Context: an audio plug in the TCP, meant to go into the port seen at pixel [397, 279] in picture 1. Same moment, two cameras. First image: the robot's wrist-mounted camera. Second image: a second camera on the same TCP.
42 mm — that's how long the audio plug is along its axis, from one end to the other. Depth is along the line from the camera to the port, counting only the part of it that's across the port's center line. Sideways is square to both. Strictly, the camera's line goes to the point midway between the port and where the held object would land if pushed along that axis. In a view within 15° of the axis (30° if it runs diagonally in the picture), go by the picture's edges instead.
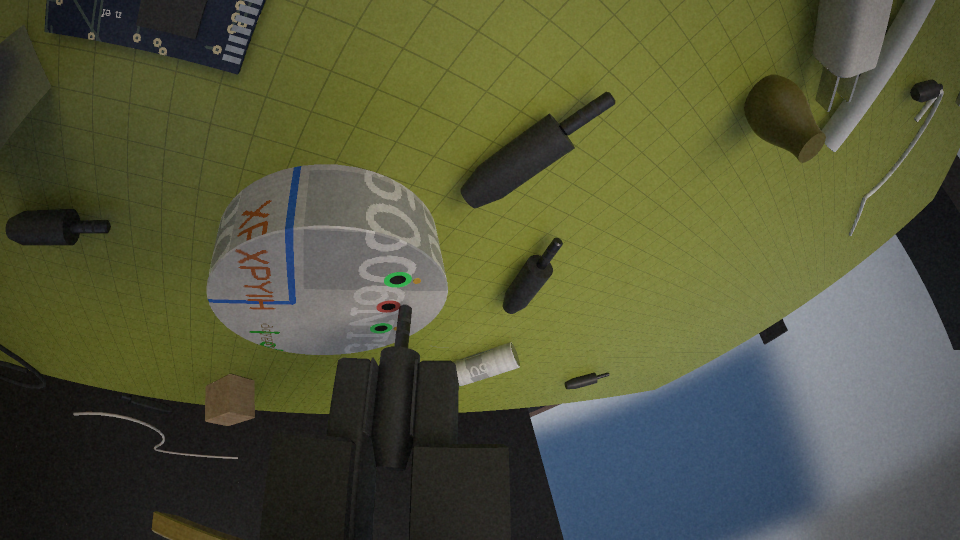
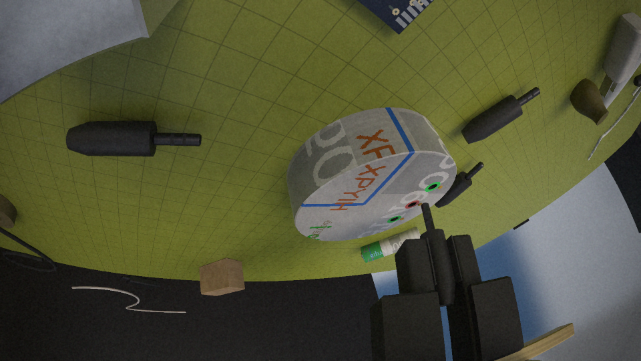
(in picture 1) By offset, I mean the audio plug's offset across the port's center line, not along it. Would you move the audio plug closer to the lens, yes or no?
Yes

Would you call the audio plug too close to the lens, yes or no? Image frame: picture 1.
No

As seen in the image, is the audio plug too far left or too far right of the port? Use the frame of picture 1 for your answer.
Too far right

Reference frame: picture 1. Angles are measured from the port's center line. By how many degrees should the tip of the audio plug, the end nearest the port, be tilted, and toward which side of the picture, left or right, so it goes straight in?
13° to the left

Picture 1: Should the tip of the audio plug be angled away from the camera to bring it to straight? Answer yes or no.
no
